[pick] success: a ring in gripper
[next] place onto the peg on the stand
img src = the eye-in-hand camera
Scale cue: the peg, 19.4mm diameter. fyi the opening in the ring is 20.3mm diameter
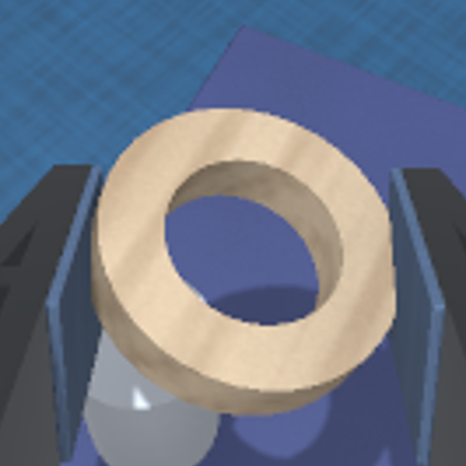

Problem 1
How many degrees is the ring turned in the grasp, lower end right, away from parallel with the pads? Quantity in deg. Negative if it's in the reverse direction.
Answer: -17
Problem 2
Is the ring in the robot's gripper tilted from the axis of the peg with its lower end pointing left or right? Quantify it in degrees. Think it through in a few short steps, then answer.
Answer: Lower end at (234, 271)
10 mm back along its center line: (262, 229)
If it were straight, that would be at (234, 227)
The difference has a component of 27.3 px right
At about 9.39 px/mm, that's 27.3 / 9.39 = 2.9 mm
Its top leans asin(2.9 / 10) = 17° that way, so its lower end points left
=> left, 17°
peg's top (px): (138, 335)
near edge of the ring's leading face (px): (252, 416)
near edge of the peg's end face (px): (143, 408)
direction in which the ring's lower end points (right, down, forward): [-0.29, 0.50, 0.81]
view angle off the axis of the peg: 25°
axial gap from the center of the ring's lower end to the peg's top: 15.4 mm
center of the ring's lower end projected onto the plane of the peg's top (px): (235, 328)
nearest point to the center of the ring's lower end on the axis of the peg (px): (126, 279)
